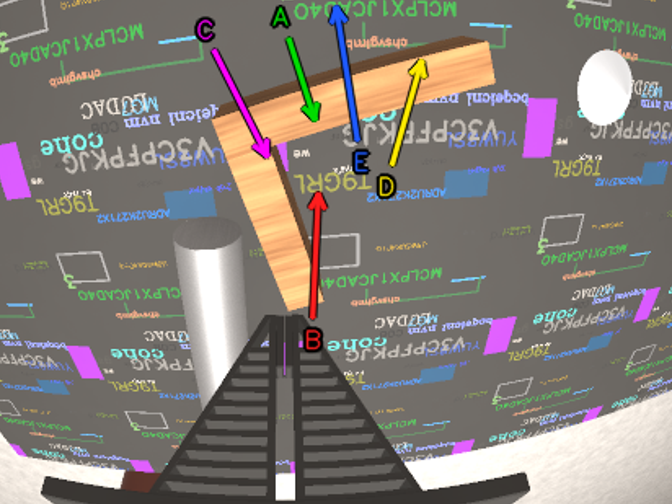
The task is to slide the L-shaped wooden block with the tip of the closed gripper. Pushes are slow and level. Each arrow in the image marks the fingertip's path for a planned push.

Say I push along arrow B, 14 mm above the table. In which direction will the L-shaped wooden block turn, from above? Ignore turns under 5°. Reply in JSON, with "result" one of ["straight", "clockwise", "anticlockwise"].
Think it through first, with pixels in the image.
The push goes from (312, 317) to (318, 194).
In the image, it goes mostly up.
The center of mass is at (321, 147).
The push's line passes through the center of mass.
Pushing up, through the center of mass, slides it with almost no turn.
Answer: {"result": "straight"}
